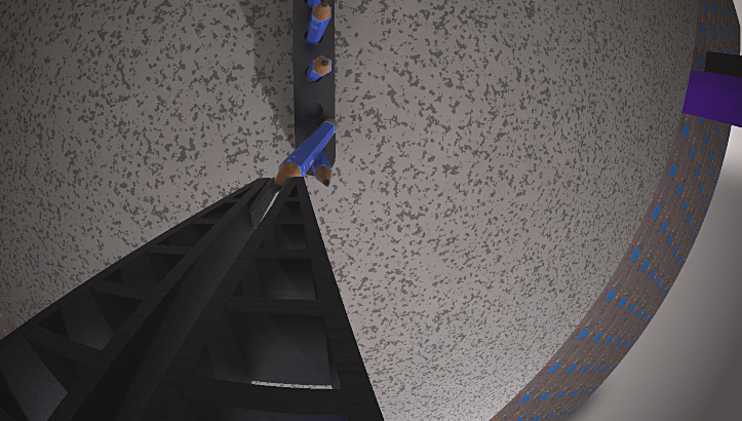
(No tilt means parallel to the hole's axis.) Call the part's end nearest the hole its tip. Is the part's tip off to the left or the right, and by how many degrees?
The right, 16°

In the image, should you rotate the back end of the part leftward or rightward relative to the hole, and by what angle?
Rightward, 16°

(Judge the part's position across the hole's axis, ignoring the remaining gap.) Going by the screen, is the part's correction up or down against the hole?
The correction is up on the screen.

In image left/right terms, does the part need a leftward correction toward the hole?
Yes

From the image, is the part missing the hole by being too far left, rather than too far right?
No

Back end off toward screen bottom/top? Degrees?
Toward screen bottom, 4°

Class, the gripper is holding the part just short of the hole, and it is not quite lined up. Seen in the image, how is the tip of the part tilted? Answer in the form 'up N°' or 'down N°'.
up 4°

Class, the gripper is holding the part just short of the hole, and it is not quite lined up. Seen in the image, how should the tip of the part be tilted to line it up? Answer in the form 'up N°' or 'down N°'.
down 4°
